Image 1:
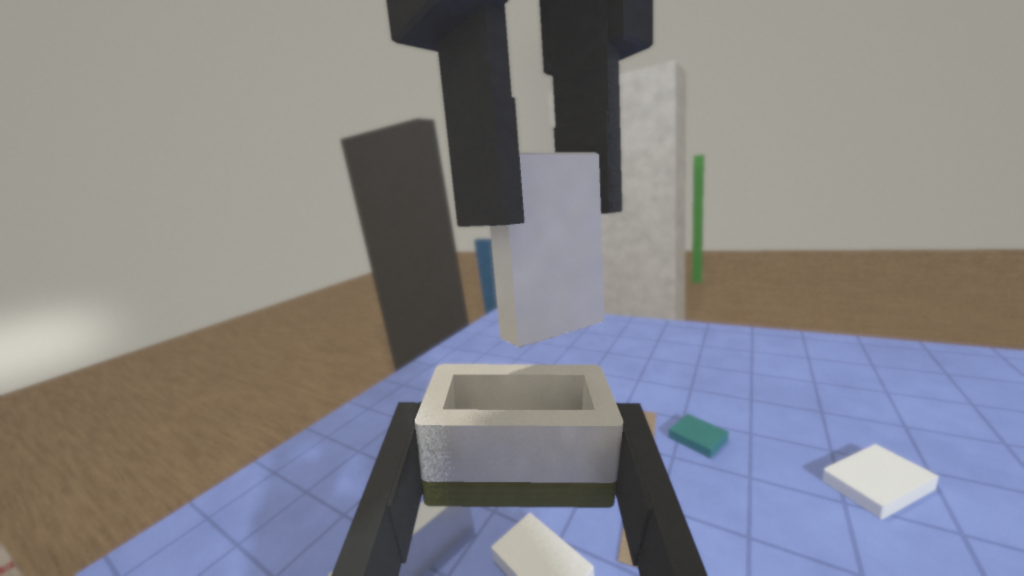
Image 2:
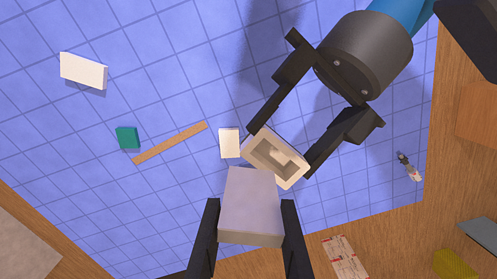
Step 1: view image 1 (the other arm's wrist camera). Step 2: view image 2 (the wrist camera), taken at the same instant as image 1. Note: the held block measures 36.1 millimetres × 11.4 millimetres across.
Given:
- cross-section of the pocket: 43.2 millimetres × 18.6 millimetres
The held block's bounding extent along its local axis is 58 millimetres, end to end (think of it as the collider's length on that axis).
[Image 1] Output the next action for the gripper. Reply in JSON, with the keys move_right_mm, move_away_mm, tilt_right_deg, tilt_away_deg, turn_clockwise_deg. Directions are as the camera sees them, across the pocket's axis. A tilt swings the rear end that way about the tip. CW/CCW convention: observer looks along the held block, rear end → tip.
{"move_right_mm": -11.2, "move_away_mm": -19.1, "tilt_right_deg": 5, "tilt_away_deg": -7, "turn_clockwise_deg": 33}
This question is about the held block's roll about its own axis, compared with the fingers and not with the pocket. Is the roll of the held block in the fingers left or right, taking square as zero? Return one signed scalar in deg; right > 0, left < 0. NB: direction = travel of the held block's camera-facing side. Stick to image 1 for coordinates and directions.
-7.5
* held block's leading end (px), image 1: (554, 330)
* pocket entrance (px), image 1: (518, 390)
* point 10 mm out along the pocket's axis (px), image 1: (518, 362)
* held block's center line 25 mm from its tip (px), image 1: (549, 258)
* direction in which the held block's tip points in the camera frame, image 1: [0.08, 0.98, 0.20]
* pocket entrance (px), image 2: (275, 160)
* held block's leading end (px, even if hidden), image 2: (250, 173)
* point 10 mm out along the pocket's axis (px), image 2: (277, 166)
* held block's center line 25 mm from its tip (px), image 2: (250, 195)
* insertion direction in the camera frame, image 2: [0.00, -0.32, 0.95]
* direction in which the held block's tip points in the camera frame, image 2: [0.02, -0.45, 0.90]
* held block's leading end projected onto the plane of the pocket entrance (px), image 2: (250, 167)
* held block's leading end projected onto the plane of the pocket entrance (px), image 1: (553, 360)
